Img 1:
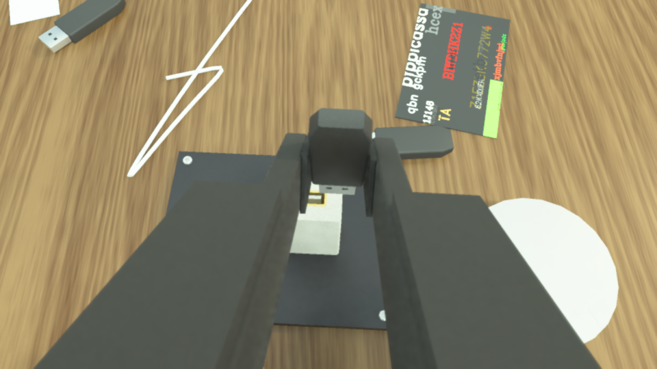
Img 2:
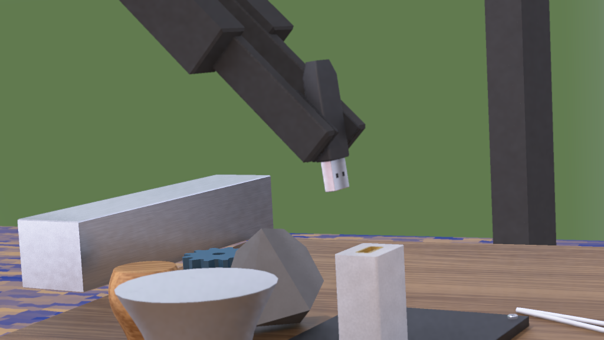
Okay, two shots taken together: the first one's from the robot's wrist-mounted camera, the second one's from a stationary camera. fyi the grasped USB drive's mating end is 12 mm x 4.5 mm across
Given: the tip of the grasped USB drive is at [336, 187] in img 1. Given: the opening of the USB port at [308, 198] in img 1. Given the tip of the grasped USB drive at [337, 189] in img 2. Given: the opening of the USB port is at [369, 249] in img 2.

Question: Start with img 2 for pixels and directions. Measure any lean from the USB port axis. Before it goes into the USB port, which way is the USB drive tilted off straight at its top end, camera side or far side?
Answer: Far side
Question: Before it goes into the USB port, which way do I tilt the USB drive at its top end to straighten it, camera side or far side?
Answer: Camera side
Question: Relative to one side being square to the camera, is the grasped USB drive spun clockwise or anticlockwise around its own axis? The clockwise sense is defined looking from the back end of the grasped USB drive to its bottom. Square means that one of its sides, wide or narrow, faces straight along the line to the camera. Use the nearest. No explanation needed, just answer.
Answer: clockwise
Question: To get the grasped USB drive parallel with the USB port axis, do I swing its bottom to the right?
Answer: no
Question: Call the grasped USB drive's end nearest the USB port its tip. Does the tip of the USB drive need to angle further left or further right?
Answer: Further left
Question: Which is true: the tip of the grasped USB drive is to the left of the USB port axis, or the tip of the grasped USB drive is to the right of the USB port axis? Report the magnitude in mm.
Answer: 12 mm left
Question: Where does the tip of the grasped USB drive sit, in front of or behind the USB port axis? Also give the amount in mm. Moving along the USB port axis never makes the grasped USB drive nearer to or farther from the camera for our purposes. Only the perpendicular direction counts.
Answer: 6 mm in front
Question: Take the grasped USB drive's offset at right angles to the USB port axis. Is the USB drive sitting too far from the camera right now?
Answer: No
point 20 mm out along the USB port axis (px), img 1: [307, 174]
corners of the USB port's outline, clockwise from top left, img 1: [293, 191], [324, 193], [324, 204], [292, 203]
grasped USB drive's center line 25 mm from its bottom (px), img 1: [338, 159]
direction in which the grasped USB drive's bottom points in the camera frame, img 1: [-0.01, 0.34, 0.94]
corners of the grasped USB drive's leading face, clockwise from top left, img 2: [325, 192], [339, 188], [349, 186], [335, 191]
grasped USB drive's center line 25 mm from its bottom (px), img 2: [327, 126]
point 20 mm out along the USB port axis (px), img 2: [367, 200]
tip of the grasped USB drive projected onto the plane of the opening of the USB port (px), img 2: [340, 253]
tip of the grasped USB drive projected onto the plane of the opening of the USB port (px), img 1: [335, 216]
